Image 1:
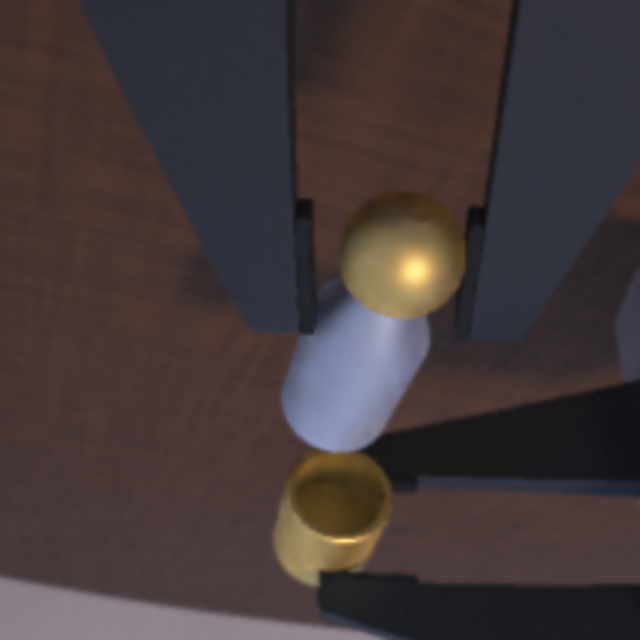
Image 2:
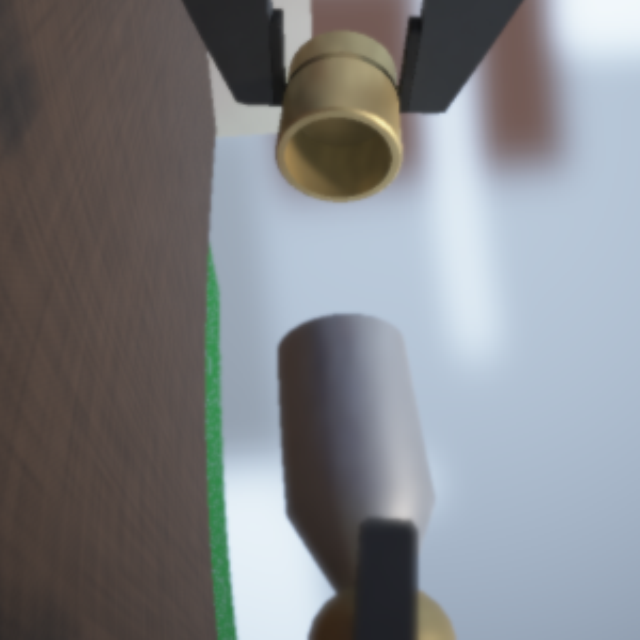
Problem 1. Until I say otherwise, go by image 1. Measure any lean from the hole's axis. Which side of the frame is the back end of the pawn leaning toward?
Right

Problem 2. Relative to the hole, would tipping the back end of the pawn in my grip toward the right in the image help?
No

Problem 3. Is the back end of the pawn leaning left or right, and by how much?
Right, 3°

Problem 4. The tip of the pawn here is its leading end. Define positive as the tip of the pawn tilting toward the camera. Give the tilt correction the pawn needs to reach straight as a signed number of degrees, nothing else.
5

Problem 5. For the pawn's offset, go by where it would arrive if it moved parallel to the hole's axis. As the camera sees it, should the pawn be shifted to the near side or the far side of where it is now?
the far side

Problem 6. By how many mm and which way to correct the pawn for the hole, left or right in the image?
5 mm right

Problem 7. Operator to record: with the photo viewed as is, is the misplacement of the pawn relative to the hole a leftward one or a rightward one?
Leftward
